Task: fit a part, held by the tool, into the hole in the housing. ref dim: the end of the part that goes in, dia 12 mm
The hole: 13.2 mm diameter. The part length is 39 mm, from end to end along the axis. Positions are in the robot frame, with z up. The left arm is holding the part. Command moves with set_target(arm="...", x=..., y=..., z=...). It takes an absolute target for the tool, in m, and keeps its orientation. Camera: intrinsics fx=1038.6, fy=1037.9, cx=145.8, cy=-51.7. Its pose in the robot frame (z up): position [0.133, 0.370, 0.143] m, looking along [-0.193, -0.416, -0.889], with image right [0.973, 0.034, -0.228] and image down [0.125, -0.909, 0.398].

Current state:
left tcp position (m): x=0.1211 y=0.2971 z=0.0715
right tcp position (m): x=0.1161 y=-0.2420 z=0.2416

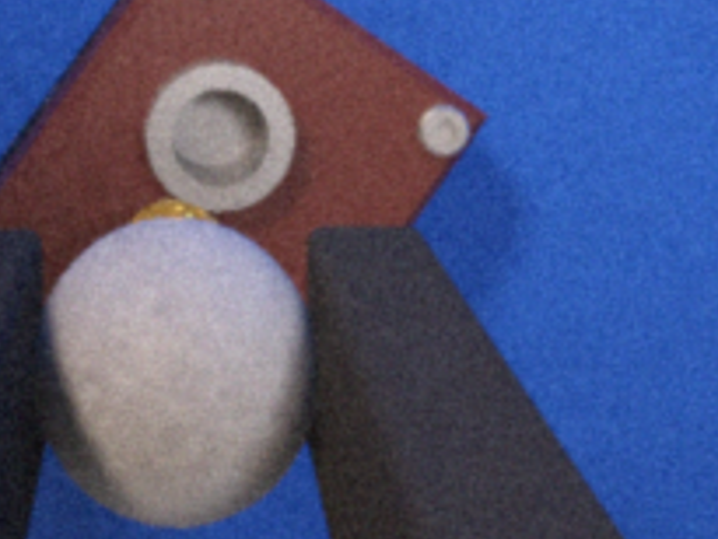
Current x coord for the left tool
0.1211

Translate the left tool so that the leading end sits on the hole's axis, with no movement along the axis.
set_target(arm="left", x=0.1275, y=0.3046, z=0.0665)
